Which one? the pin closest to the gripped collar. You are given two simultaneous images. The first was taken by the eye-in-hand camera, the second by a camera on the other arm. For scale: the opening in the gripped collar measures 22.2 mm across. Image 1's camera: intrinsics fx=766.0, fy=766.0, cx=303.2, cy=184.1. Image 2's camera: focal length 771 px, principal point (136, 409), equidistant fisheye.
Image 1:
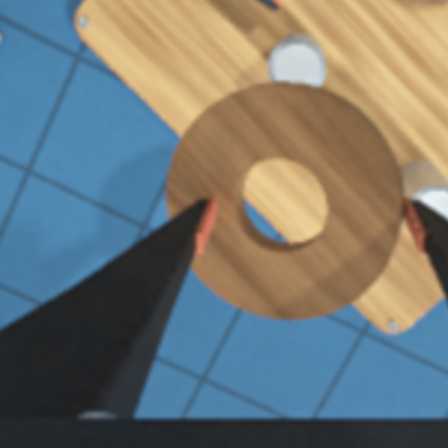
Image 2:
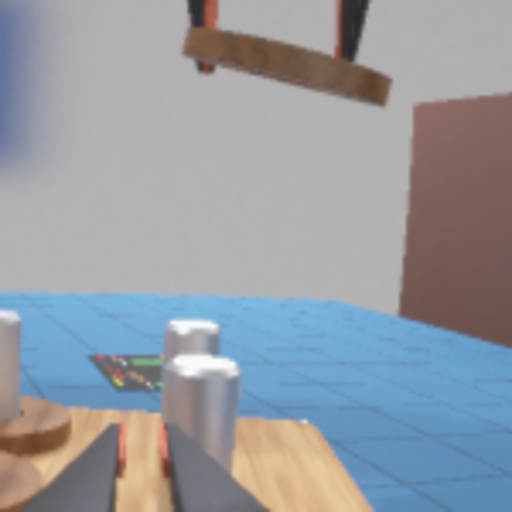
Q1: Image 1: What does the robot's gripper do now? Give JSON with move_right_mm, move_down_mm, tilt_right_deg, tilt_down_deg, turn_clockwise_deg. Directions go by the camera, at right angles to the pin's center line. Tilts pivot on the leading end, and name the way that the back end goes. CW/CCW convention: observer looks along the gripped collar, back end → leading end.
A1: {"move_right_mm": 1.7, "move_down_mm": -23.7, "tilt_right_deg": 13, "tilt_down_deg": 1, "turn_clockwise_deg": 0}
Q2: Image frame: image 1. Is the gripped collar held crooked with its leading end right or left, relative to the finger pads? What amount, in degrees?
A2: 13° right
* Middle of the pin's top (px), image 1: (297, 68)
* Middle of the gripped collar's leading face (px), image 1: (287, 198)
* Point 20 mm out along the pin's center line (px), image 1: (296, 74)
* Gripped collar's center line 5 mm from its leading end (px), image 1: (282, 203)
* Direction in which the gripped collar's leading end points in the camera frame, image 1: [0.23, -0.23, 0.95]
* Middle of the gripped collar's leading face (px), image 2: (284, 79)
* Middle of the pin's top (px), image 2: (204, 362)
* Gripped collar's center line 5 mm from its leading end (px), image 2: (288, 62)
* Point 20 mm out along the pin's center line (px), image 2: (209, 283)
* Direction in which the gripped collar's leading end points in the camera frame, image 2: [-0.20, 0.89, 0.41]
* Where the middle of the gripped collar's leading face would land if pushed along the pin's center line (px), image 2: (265, 355)
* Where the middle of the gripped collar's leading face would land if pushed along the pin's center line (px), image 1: (292, 139)
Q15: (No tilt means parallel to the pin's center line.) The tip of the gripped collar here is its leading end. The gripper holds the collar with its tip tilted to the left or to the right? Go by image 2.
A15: The tip is tilted to the left.
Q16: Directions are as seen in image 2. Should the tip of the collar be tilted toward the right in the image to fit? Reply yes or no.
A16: yes
